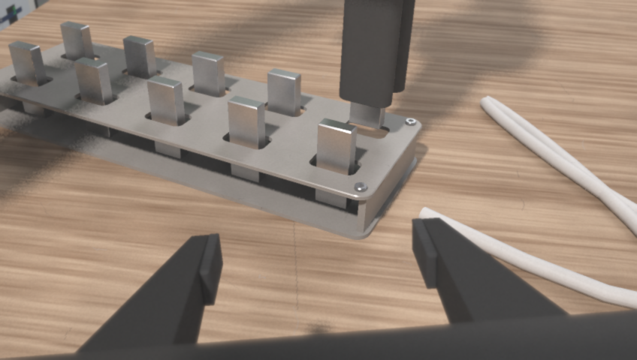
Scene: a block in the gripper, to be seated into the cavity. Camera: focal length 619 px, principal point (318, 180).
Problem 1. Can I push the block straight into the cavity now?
Yes. It's lined up and straight, so push it straight in.
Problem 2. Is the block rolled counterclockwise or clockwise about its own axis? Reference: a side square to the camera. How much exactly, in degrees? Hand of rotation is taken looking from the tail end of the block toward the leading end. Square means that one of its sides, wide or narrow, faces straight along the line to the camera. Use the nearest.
clockwise, 19°
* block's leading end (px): (366, 123)
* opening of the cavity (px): (366, 128)
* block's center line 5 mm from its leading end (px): (367, 113)
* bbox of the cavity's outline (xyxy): [342, 119, 389, 138]
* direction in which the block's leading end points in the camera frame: [-0.03, 0.83, 0.55]
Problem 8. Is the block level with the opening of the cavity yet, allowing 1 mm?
no
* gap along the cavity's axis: 0.0028 m
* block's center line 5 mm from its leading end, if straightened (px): (367, 113)
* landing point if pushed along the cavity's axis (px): (366, 128)
